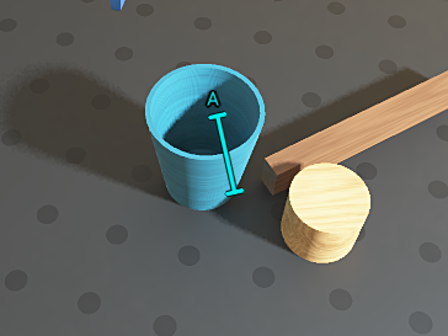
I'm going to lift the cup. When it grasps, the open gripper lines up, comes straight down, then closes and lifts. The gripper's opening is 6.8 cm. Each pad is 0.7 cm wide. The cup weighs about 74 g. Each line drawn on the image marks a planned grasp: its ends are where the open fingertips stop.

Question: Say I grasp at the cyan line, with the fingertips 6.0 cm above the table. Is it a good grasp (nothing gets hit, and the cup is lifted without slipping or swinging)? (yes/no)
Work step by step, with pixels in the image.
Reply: Open fingertips: (217, 115) and (234, 192)
Way in: clear.
The fingers overlap it by 3.4 cm from their tips.
Width at the pads: 0.7 cm
Once gripped, the pads press on it head-on.
Weight: about 74 g
Center of mass: (203, 148), 3.8 cm horizontally from the middle of where it's gripped
The pads can hold that.
Answer: yes
